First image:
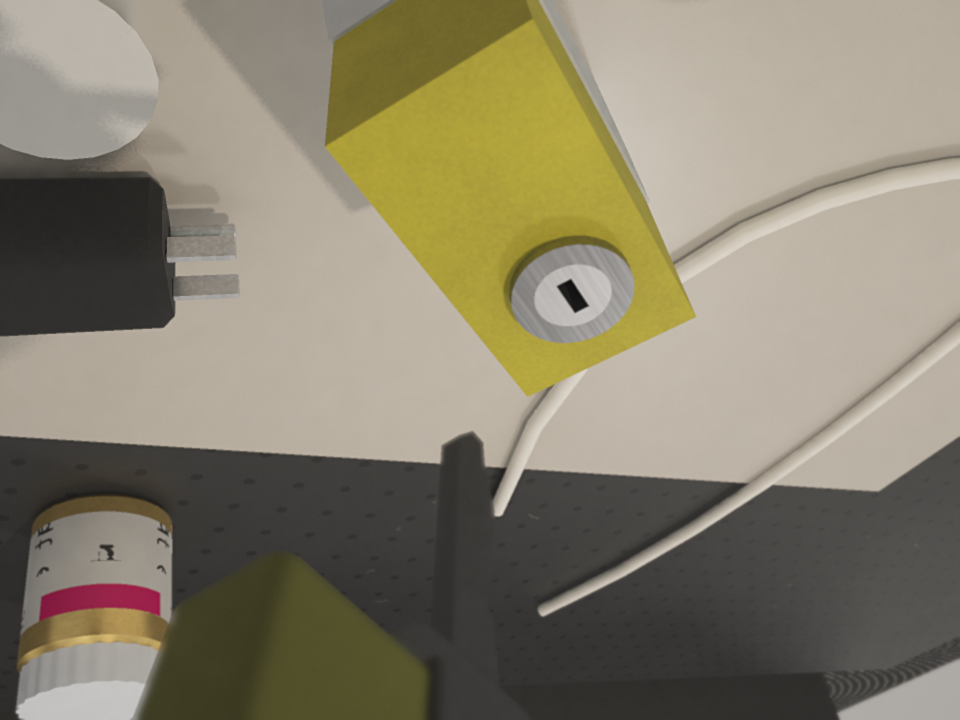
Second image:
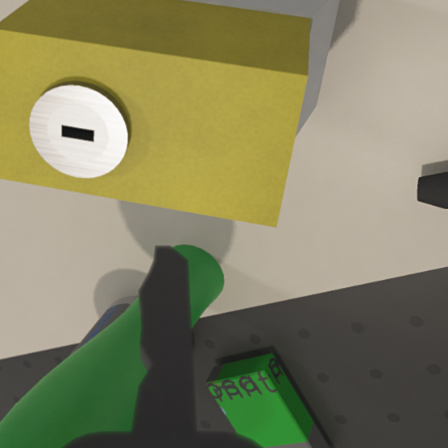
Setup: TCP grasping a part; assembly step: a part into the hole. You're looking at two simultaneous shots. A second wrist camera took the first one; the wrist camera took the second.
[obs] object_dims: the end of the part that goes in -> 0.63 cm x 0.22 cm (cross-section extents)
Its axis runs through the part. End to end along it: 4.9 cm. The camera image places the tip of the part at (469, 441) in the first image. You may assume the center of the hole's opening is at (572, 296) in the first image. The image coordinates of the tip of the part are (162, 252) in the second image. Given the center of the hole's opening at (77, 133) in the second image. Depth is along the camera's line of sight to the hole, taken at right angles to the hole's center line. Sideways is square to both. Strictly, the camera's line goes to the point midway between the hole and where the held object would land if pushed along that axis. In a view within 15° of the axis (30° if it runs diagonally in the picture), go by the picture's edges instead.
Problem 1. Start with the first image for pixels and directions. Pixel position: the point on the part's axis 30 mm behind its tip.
(465, 687)
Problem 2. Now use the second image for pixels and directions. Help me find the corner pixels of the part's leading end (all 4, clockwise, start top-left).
(155, 245), (170, 245), (170, 259), (155, 259)
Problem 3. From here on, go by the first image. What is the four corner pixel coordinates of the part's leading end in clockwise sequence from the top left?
(455, 440), (472, 430), (483, 442), (465, 452)
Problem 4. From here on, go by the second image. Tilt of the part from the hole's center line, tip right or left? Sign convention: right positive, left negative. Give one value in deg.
-11
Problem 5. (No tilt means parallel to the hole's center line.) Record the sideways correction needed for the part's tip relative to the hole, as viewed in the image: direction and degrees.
Right, 11°
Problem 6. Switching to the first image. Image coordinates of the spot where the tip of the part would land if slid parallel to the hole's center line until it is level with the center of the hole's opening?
(443, 209)
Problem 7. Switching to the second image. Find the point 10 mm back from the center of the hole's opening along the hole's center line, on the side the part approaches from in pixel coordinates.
(61, 156)
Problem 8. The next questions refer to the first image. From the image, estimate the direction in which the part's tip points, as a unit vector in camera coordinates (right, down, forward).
[0.00, -0.54, 0.84]
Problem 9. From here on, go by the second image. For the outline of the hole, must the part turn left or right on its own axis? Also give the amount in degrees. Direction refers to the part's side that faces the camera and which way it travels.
right, 5°
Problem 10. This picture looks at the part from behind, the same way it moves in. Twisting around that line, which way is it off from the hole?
Counterclockwise.
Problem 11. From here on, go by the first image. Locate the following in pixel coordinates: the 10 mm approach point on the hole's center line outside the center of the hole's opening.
(584, 337)
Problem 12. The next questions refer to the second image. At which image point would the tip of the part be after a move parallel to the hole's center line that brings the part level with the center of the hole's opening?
(209, 113)
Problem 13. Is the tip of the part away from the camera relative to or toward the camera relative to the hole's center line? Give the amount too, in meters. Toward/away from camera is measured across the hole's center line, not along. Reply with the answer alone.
toward, 0.0168 m
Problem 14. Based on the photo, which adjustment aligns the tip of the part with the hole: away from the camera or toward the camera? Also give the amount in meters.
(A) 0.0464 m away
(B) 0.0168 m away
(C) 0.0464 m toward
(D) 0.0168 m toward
B
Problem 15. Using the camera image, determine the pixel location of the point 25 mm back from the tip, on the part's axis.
(162, 406)
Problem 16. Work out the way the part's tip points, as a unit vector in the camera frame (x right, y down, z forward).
[0.00, -0.54, 0.84]
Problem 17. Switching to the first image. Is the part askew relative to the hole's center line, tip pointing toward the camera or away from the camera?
away
